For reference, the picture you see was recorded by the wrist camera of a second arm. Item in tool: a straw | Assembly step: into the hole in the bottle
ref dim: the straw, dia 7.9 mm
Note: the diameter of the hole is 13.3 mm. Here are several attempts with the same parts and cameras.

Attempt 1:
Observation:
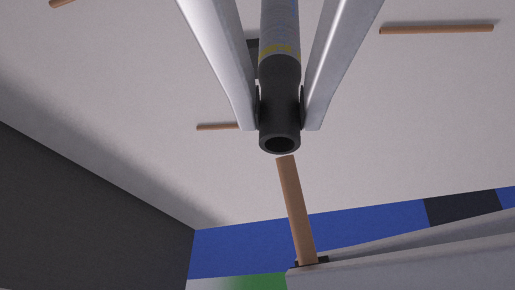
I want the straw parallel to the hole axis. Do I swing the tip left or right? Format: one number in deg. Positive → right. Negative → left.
13

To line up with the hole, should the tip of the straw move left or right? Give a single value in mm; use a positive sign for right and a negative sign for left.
-2.0

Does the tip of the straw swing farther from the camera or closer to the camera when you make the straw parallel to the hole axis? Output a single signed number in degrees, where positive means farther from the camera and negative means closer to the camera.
24

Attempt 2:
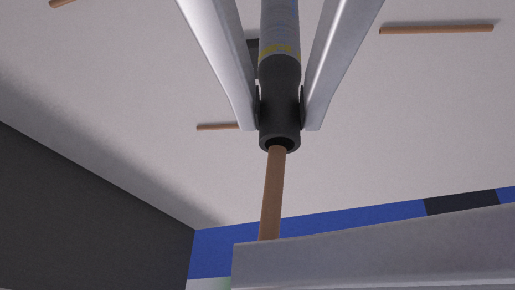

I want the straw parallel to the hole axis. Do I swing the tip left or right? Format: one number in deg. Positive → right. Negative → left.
-5

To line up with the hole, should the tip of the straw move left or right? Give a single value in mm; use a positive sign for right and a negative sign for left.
0.9

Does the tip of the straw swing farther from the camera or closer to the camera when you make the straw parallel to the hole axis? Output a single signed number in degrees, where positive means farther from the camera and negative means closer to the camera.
2

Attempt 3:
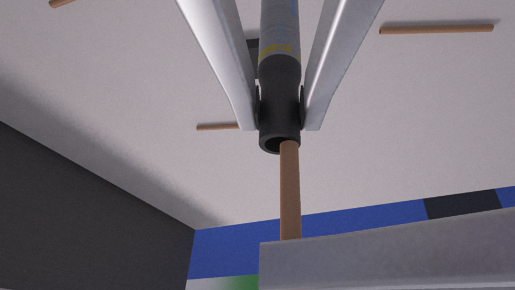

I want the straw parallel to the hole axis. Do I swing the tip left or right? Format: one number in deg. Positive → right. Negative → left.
0

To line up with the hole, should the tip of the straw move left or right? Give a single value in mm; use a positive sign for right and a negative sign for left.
-4.1

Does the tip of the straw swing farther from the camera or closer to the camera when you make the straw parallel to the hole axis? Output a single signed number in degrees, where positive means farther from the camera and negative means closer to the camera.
0

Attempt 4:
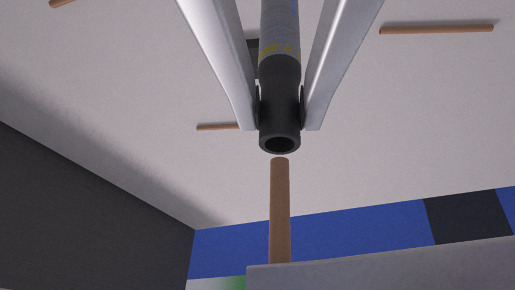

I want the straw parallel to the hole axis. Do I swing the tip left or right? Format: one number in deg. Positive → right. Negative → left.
0

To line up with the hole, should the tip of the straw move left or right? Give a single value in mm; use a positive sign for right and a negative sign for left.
0.0

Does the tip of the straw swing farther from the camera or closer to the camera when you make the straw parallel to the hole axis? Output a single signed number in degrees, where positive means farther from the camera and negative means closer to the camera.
0

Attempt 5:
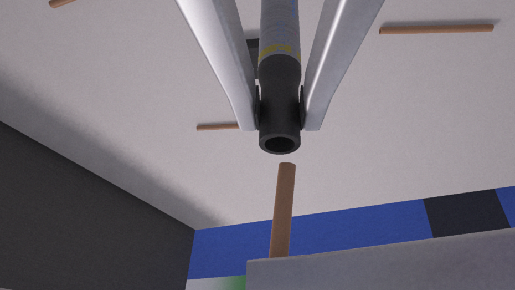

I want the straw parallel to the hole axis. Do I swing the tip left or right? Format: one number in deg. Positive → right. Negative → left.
-6

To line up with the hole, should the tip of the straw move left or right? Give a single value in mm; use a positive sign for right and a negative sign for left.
-3.3

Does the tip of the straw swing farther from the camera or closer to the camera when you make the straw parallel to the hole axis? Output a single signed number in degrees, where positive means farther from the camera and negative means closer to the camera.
9

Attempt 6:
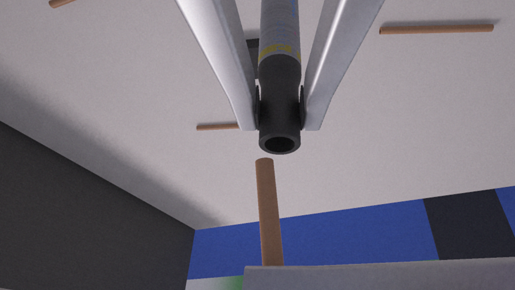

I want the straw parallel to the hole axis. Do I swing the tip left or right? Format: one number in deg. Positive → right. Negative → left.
6

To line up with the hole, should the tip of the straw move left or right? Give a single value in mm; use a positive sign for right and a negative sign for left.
6.5

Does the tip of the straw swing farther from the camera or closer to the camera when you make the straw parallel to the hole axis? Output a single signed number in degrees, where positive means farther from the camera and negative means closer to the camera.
4

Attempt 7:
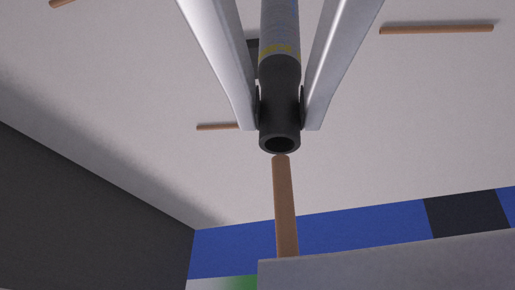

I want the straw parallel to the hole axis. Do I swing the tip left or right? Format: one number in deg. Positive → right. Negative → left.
4

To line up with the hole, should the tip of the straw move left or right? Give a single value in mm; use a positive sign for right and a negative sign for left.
-0.3

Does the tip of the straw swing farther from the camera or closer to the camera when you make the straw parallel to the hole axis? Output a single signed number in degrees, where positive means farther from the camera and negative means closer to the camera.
-3
